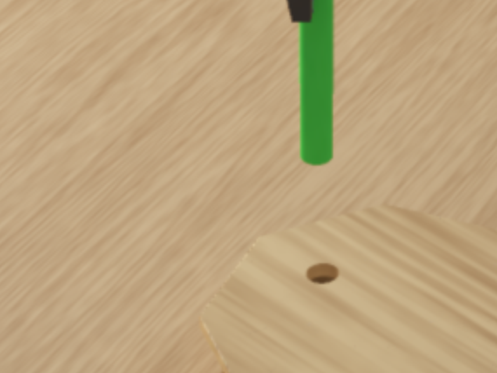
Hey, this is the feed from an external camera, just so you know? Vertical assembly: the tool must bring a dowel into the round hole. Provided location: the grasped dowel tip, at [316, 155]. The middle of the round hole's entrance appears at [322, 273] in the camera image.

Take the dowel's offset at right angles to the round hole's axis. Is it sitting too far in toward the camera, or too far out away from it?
Too far out away from it

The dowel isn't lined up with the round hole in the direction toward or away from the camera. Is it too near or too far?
Too far
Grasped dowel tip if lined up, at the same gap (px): [316, 158]
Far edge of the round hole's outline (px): [321, 263]
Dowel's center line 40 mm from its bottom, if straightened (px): [309, 29]
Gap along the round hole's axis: 39.9 mm
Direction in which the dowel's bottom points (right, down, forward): [-0.01, 0.76, 0.65]
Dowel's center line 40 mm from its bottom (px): [316, 32]
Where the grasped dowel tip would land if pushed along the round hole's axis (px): [322, 270]

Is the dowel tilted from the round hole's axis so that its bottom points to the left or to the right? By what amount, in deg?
Left, 2°

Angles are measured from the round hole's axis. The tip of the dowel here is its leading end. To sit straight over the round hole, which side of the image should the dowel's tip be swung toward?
Right

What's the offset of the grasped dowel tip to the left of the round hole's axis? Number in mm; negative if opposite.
-0.1

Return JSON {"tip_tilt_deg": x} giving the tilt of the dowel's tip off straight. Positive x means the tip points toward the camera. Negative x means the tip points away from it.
{"tip_tilt_deg": -2}

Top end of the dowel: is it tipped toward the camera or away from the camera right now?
toward
